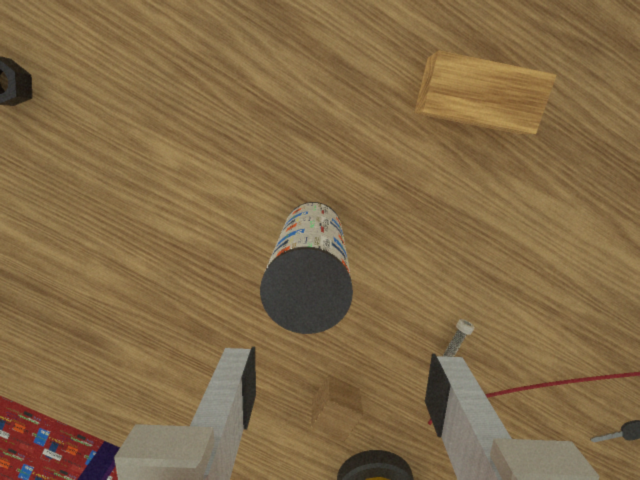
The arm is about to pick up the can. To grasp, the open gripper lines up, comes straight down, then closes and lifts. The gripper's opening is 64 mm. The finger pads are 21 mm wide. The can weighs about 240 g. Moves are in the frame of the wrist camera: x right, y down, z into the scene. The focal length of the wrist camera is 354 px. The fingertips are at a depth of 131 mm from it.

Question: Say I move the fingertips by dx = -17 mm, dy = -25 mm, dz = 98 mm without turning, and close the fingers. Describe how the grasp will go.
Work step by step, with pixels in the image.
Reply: Open fingertips: (256, 276) and (355, 280)
Their height above the table: 106 mm
Way in: clear.
The fingers overlap it by 28 mm from their tips.
Width at the pads: 52 mm
Once gripped, the pads press on it head-on.
Weight: about 240 g
Center of mass: (310, 253), 3 mm horizontally from the middle of where it's gripped
The pads can hold that.
Answer: It's held firmly, and lifts cleanly.
